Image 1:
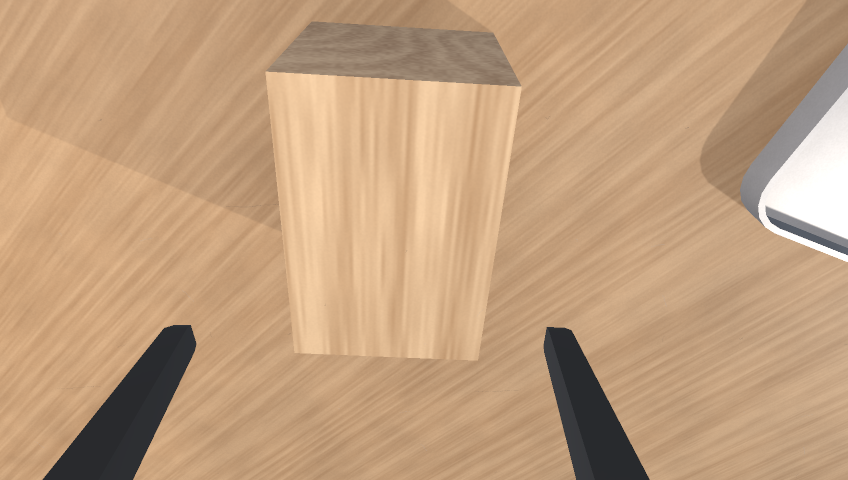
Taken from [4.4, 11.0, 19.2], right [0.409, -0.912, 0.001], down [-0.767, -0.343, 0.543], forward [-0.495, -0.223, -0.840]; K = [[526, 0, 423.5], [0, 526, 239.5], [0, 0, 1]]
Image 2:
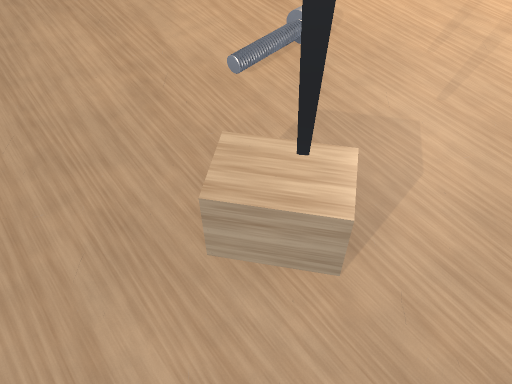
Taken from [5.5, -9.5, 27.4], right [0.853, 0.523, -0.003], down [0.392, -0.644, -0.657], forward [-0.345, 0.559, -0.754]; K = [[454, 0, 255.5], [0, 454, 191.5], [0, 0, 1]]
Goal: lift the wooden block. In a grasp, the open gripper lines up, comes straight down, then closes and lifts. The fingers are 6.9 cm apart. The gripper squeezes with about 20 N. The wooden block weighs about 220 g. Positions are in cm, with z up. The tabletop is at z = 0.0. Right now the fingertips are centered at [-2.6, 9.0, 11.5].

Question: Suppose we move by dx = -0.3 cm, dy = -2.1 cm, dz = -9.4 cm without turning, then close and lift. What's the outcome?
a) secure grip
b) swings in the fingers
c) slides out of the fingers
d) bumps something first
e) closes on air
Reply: d
